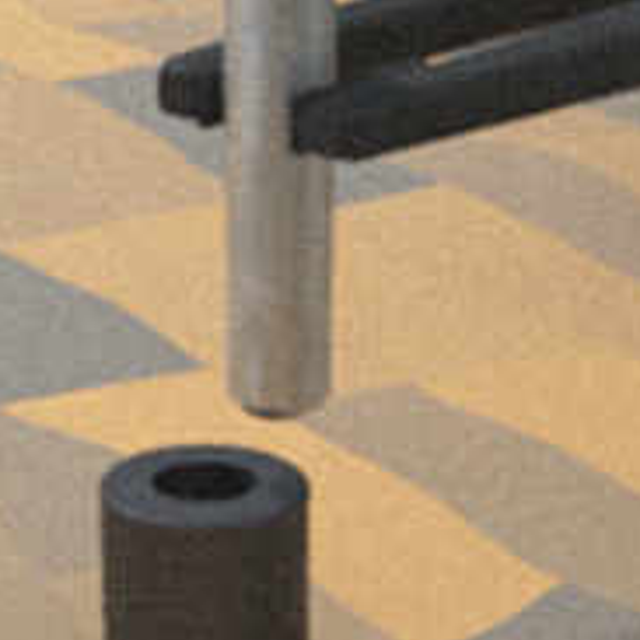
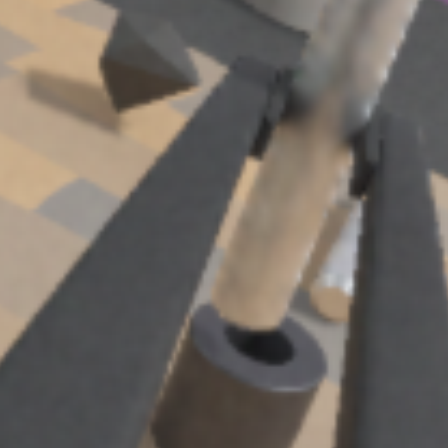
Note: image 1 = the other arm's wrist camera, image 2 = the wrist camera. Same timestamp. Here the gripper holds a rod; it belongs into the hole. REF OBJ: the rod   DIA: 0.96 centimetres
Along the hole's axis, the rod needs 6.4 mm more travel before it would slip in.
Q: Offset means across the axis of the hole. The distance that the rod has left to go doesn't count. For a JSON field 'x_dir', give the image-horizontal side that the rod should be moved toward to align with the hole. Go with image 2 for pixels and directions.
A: right
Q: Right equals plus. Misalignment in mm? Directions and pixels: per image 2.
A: -3.3 mm
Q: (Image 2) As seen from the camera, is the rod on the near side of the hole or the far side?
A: near
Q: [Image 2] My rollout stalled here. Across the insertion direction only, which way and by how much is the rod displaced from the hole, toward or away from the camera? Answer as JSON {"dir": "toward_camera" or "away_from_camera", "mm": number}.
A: {"dir": "toward_camera", "mm": 6.2}
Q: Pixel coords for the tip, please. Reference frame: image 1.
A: (279, 408)
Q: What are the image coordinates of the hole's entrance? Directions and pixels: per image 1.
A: (204, 481)
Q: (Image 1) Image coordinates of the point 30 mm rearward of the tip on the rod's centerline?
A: (280, 83)
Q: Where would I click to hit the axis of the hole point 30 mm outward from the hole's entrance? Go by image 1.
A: (201, 161)
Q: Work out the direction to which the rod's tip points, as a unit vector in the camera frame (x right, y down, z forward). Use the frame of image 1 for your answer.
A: [-0.03, 0.88, 0.48]
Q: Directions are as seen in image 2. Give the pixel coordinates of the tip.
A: (242, 315)
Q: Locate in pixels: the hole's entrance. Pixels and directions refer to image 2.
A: (259, 341)
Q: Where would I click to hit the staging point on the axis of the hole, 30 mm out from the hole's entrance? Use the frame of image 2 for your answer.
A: (341, 145)
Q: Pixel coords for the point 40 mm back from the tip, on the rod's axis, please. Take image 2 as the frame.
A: (361, 25)
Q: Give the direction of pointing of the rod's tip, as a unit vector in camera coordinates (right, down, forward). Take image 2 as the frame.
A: [-0.39, 0.88, 0.28]
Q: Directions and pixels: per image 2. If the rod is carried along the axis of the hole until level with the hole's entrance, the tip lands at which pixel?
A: (226, 355)
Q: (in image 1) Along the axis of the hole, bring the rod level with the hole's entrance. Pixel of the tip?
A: (278, 474)
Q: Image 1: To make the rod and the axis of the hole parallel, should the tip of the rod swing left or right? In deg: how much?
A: 0 degrees
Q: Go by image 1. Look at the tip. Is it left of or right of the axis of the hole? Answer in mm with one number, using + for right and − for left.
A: 6.8
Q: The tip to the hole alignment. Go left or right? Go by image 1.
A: left
